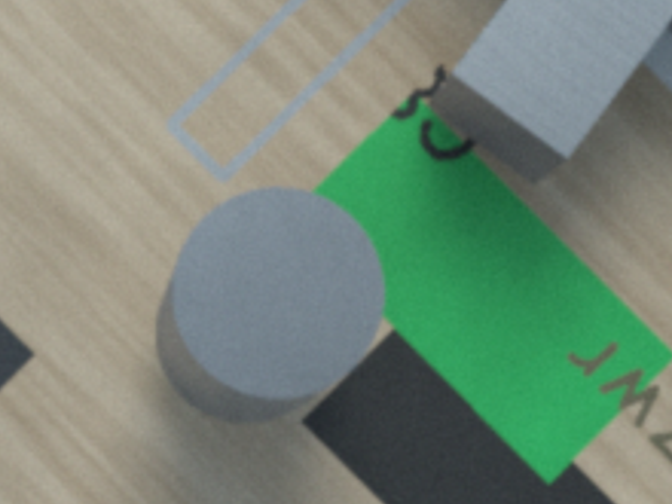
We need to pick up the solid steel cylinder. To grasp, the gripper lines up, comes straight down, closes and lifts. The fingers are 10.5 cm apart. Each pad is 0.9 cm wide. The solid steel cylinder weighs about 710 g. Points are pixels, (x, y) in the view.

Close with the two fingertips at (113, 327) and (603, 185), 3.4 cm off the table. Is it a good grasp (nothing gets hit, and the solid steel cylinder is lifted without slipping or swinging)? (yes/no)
yes
